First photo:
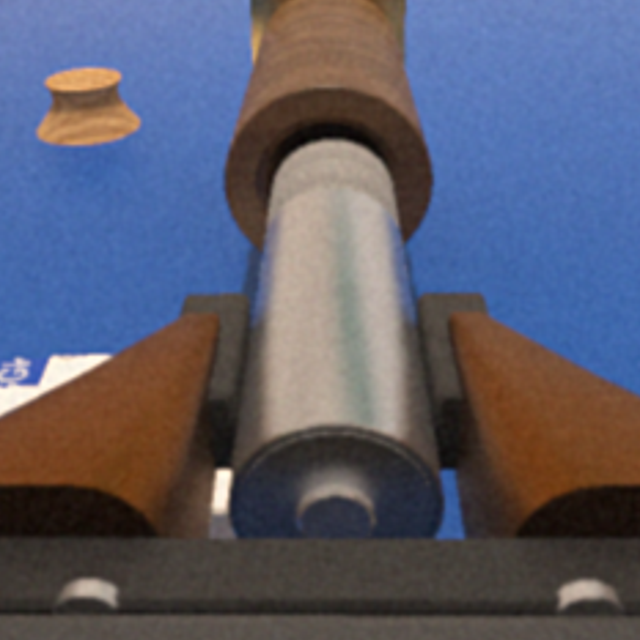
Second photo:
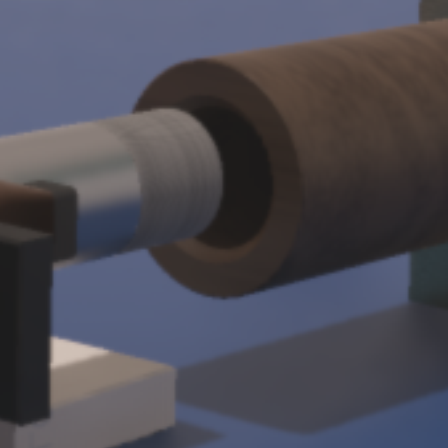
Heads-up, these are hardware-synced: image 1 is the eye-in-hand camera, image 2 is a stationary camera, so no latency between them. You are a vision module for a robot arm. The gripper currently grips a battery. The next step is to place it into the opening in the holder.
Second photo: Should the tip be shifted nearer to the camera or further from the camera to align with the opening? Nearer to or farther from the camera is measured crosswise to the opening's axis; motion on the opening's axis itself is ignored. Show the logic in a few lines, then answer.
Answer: The second photo: tip at (174, 173), opening at (209, 179)
The first photo: tip at (332, 195), opening at (328, 184)
Let g be the gap along the axis, d the offset away from the second photo's camera, and s the offset downward in the second photo
s ≈ -2.0 mm
In the second photo it looks 5.2 mm out along the axis: 0.67 g + 0.74 d = 5.2
In the first photo it looks 0.8 mm across the axis (right is positive): -0.95 d + 0.31 s = 0.8
Solving: g = 9.4 mm, d = -1.5 mm
=> Further
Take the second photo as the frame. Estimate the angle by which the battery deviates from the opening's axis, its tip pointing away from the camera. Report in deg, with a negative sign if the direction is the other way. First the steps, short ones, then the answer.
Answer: If it were straight, the battery would be seen about 43° from end-on
It's seen about 43° from end-on
Its rear end leans 43 - 43 = 0°
=> 0
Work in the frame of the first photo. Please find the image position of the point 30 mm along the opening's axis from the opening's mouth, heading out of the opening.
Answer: (328, 267)
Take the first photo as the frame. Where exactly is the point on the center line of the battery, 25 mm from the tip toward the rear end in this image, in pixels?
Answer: (333, 269)
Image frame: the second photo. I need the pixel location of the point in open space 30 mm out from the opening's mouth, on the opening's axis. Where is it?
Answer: (80, 206)
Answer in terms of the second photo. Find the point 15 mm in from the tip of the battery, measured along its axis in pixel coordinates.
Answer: (109, 186)
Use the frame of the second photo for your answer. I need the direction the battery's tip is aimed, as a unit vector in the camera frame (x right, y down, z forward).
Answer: [0.67, -0.09, 0.74]
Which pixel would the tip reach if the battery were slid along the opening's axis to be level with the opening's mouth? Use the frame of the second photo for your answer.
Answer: (213, 165)
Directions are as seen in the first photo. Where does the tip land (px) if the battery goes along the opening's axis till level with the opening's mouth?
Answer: (332, 173)
